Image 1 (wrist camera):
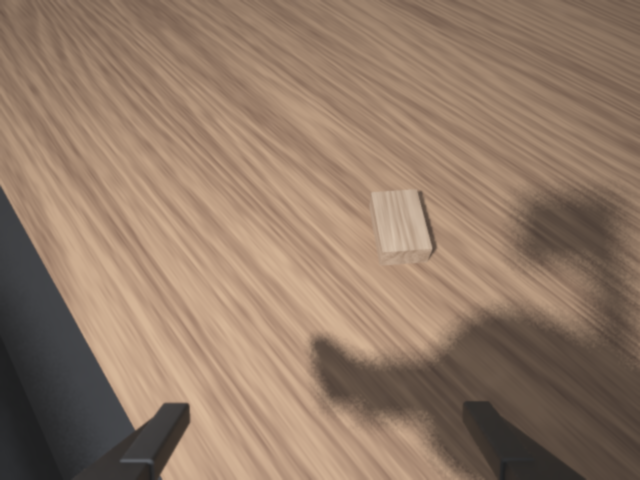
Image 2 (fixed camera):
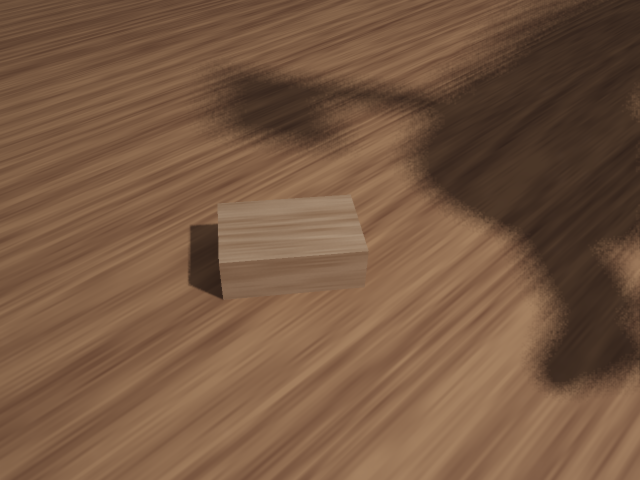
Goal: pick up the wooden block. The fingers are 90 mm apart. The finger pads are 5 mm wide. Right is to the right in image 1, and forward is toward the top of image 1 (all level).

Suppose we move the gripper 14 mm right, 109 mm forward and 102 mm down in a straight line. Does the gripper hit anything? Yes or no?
No
